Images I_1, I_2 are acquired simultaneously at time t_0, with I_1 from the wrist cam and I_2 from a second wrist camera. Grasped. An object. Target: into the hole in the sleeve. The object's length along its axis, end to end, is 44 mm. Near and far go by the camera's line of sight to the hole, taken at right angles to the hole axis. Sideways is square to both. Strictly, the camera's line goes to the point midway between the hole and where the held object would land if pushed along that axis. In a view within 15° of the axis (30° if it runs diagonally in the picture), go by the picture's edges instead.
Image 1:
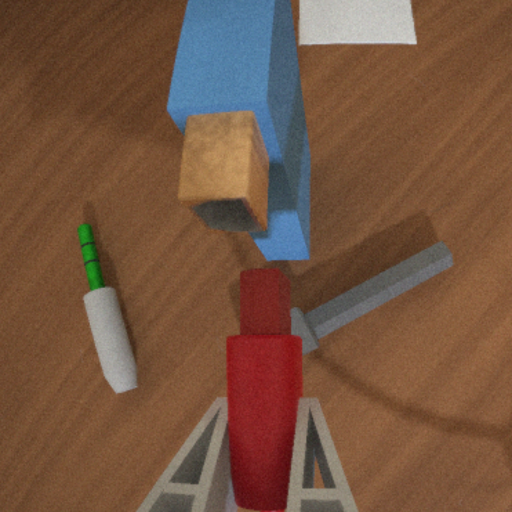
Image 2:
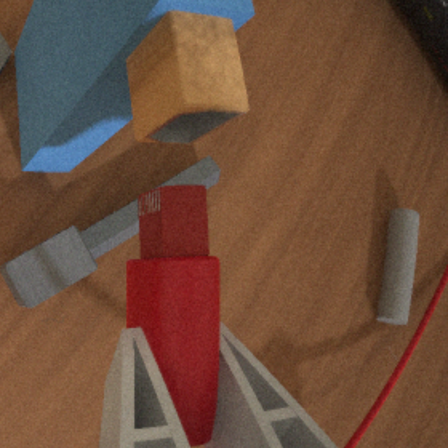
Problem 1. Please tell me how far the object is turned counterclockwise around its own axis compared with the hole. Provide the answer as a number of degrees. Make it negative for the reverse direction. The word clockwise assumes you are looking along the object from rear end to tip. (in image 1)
2

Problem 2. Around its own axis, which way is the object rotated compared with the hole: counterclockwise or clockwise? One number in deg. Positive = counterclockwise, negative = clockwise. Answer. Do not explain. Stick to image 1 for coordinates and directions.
2
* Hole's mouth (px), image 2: (189, 127)
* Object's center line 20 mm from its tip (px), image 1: (266, 376)
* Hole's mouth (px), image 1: (226, 217)
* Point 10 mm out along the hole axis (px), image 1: (223, 276)
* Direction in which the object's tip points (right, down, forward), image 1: [-0.02, -1.00, 0.06]
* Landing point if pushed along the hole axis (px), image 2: (164, 156)

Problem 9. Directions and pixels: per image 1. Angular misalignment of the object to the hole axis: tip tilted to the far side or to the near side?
Near side

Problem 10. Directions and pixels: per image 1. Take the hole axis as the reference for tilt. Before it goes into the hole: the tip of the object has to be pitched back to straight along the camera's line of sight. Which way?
Away from the lens

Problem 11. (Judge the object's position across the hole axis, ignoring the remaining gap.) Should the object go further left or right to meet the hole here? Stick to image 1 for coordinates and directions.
left
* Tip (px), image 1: (265, 274)
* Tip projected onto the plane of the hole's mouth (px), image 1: (266, 243)
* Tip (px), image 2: (167, 190)
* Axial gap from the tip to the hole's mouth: 6.4 mm
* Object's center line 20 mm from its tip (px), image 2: (171, 302)
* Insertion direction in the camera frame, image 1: [-0.02, -1.00, 0.10]

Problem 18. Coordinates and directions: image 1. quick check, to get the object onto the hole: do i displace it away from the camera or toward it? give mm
toward the camera, 16.5 mm

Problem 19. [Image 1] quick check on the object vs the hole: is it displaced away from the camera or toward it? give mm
away from the camera, 16.5 mm
